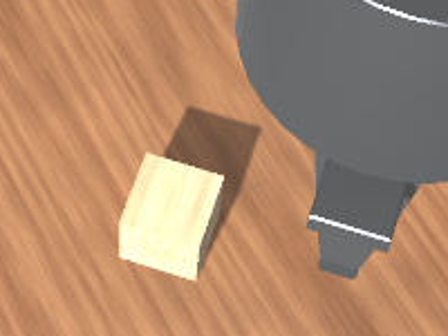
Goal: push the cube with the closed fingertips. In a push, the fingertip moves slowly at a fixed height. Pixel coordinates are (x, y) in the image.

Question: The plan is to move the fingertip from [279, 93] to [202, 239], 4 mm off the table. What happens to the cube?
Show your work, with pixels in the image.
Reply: In the image, it goes mostly down.
The center of mass is at [171, 217]. Projected to the push's height, it's at [170, 228].
The push's line passes right of the center of mass.
Pushing down, right of the center of mass, turns it clockwise.
Answer: It slides, and turns clockwise by about 55° (seen from above).
